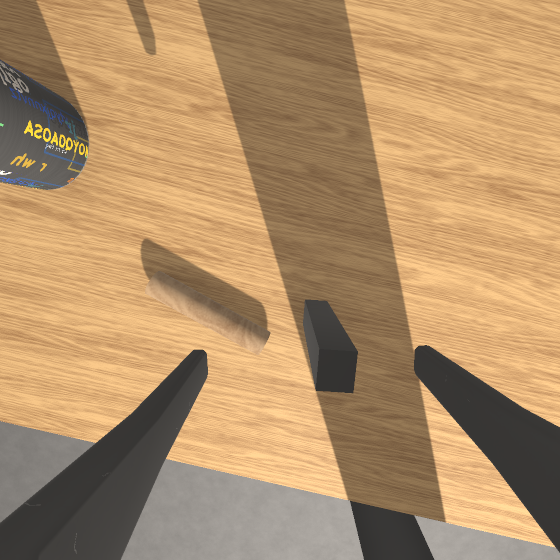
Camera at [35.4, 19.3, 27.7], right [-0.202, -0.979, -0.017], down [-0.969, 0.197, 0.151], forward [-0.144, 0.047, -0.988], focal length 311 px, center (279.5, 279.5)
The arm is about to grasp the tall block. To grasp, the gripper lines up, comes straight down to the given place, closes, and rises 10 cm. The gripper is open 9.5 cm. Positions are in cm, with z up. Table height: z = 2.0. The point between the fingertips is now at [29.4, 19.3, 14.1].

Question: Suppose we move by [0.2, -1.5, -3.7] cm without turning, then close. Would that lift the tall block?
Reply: Yes
